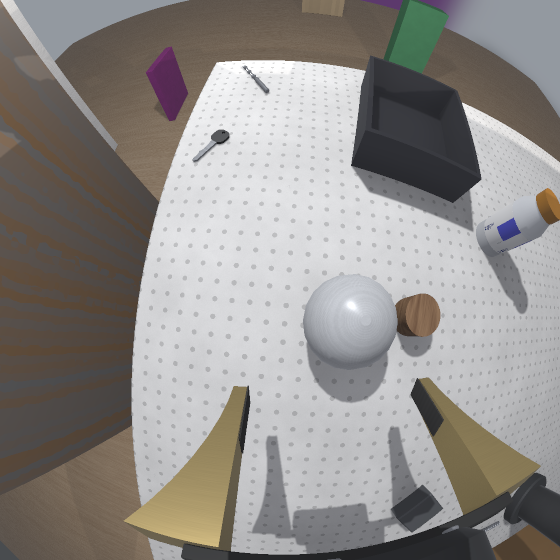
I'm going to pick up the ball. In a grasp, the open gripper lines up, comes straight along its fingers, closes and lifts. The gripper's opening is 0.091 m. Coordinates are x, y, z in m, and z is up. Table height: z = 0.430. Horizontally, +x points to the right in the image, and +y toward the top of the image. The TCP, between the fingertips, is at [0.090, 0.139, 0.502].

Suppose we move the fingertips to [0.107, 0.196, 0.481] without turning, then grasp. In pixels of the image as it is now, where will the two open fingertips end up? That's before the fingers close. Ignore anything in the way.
[283, 291] and [418, 291]

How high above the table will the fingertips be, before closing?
0.051 m

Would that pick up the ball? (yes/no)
no
